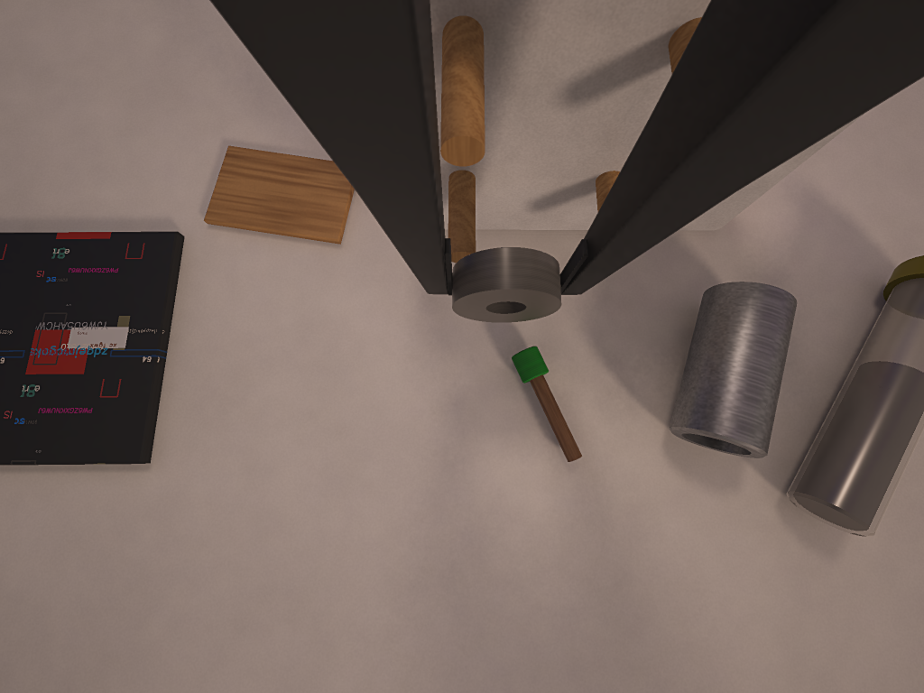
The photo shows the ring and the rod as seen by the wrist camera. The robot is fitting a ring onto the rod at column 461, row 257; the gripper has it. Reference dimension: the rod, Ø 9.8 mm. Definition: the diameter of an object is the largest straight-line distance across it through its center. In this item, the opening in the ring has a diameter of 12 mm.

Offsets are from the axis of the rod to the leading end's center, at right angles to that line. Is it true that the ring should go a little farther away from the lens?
Yes
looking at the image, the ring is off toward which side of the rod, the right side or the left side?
the right side
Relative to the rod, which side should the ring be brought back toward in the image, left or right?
Left
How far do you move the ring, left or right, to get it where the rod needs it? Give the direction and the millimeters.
14 mm left
